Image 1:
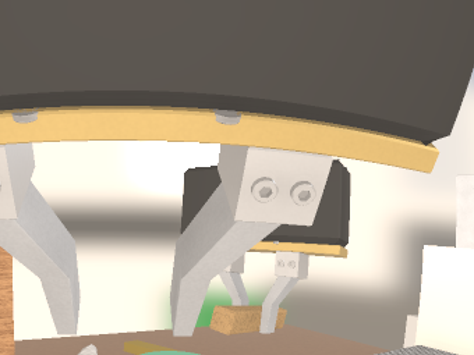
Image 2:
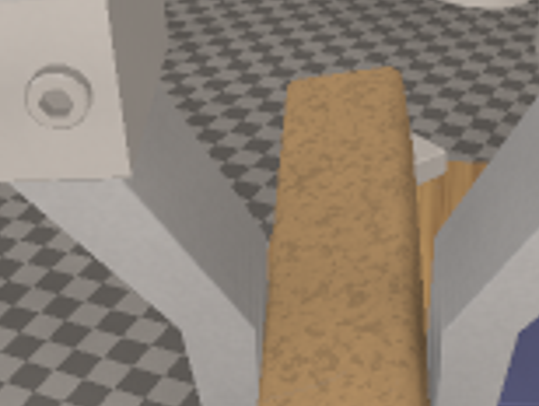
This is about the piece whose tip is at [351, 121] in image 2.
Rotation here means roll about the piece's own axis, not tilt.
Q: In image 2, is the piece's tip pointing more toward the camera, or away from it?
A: Away
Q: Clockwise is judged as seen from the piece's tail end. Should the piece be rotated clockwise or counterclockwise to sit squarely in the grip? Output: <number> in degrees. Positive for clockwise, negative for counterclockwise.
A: +10
